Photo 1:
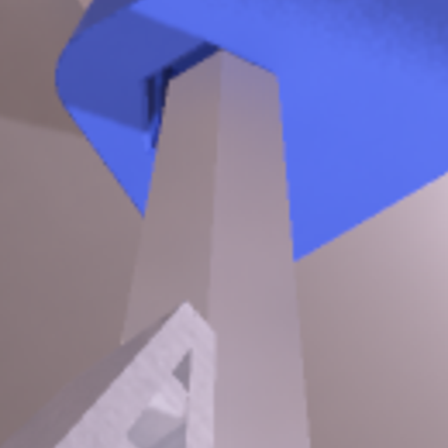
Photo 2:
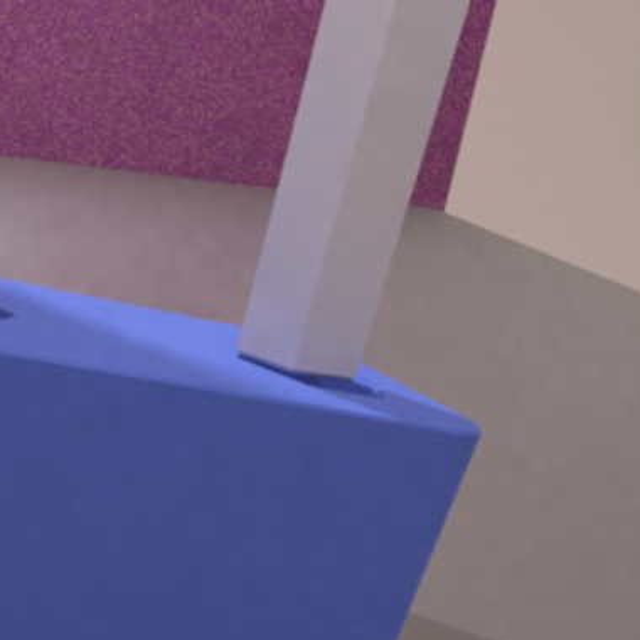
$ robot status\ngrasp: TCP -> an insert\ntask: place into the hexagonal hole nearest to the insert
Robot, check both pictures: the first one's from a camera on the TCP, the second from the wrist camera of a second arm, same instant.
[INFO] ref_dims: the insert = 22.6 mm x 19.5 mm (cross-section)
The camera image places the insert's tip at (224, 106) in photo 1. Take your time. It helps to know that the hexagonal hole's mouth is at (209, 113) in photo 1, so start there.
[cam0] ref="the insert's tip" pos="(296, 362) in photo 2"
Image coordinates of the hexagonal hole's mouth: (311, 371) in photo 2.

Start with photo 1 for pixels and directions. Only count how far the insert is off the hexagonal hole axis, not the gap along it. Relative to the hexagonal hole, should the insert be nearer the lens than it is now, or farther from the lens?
Farther
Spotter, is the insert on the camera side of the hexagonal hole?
Yes
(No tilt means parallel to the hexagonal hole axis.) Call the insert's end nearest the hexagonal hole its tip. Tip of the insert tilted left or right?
Left
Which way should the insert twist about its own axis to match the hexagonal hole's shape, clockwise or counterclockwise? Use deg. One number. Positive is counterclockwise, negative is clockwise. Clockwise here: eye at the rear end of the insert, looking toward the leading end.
1
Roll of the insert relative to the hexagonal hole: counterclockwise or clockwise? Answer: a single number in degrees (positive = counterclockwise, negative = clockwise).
-1
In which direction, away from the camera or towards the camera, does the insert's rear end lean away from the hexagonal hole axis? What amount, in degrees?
1 degree towards
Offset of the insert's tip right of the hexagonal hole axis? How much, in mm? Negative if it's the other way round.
2.5
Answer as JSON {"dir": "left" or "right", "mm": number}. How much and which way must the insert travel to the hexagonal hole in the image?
{"dir": "left", "mm": 2.5}
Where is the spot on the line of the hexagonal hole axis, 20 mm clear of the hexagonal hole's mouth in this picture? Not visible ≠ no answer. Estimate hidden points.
(200, 165)
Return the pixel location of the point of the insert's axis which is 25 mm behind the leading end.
(222, 170)
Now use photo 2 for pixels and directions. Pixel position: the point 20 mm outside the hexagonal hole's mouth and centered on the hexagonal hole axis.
(350, 253)
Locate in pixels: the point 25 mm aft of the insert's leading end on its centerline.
(338, 210)
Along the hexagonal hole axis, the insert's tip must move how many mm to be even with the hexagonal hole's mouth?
1.0 mm
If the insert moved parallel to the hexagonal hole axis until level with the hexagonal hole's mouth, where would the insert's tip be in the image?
(294, 368)
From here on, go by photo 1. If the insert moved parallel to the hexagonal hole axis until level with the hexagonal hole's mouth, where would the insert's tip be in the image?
(225, 104)
